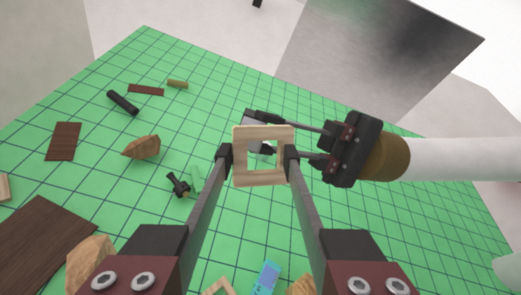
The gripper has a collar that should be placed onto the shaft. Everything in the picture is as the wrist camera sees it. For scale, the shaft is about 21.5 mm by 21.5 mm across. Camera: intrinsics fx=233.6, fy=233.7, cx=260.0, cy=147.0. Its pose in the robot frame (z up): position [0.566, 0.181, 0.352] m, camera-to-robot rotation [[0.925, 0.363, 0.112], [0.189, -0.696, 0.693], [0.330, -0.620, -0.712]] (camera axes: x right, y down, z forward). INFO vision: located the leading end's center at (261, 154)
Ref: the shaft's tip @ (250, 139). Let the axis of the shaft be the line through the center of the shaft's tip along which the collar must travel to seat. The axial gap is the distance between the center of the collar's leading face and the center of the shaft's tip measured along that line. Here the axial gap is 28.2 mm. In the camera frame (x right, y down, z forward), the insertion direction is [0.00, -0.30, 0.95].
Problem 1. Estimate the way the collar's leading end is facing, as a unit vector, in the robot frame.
[-0.18, 0.77, -0.61]

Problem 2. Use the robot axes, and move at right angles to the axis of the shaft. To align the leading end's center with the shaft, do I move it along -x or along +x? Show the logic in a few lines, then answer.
Move right ≈ -9.4 mm, along [0.95, 0.15, 0.26]
Move to the far side ≈ -2.4 mm, along [0.30, -0.47, -0.83]
x: -9.4 × 0.95 + -2.4 × 0.3 = -9.6 mm
Answer: -x

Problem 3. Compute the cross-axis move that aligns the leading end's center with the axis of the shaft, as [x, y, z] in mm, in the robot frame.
[-9.7, -0.3, -0.5]

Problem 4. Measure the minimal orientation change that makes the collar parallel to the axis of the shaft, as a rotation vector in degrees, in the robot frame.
[9, -5, -9]

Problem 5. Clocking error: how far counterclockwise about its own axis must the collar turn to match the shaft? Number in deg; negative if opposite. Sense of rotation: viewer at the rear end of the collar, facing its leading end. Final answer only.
-17

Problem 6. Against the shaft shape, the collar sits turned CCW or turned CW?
CCW

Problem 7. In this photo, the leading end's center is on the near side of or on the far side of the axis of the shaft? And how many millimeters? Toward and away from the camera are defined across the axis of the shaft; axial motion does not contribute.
Far side, 2.4 mm

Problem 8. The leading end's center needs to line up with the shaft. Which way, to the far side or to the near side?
Near side

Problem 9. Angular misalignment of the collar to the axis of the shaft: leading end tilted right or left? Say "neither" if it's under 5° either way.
Left

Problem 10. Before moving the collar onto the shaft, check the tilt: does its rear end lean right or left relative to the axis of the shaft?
Right

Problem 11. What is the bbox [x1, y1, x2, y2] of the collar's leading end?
[231, 124, 290, 183]

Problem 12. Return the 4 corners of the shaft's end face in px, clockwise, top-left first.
(242, 125), (263, 132), (256, 152), (236, 145)

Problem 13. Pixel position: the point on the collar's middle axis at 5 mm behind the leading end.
(263, 156)

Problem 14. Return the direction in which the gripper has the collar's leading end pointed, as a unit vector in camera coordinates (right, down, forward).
[-0.22, -0.22, 0.95]

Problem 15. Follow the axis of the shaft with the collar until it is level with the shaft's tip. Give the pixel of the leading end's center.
(261, 142)

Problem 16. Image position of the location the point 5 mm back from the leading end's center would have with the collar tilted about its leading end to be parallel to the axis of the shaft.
(261, 156)
